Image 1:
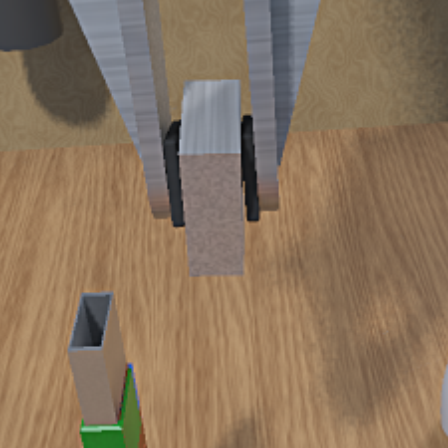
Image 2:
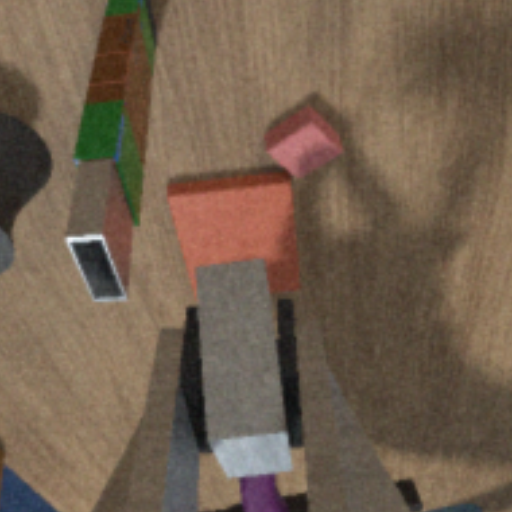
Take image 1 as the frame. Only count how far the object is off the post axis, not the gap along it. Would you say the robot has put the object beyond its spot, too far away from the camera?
Yes

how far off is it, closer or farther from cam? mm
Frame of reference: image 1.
farther, 2.7 mm

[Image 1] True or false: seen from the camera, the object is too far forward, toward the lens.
False

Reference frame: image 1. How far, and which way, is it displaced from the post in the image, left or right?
27.2 mm right

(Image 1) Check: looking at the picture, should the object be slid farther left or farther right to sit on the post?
Farther left

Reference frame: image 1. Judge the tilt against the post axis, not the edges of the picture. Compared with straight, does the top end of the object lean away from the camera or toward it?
toward

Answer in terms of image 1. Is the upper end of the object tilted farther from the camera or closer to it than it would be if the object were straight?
closer
